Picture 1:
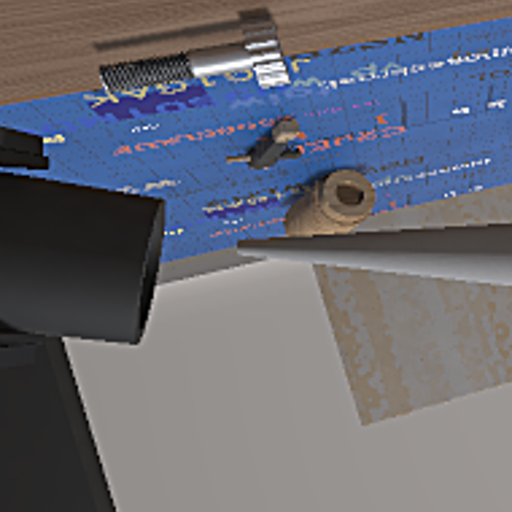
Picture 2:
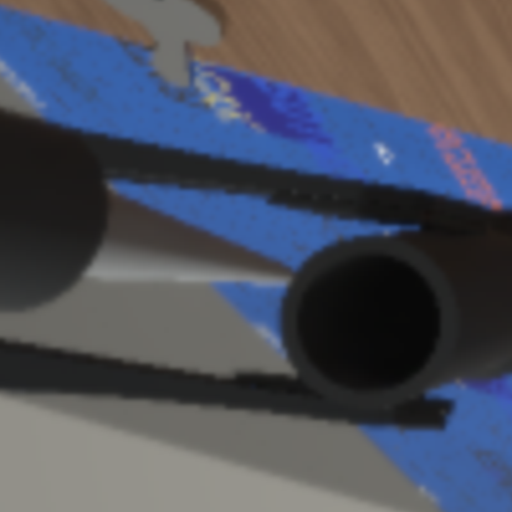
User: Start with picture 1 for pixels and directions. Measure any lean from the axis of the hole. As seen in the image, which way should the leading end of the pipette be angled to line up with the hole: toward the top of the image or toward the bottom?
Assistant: top
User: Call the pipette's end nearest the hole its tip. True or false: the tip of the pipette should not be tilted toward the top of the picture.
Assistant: False
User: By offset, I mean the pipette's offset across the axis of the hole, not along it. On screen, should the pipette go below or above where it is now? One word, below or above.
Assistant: below
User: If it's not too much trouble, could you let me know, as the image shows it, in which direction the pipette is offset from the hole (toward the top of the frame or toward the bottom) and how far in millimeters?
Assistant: Toward the top of the frame, 4.6 mm
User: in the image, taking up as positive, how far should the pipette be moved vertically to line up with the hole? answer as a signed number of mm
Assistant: -4.6 mm
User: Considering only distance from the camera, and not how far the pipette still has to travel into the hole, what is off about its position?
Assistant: It is too close to the camera
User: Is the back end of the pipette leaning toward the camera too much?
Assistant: Yes
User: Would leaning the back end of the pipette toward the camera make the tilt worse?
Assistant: Yes
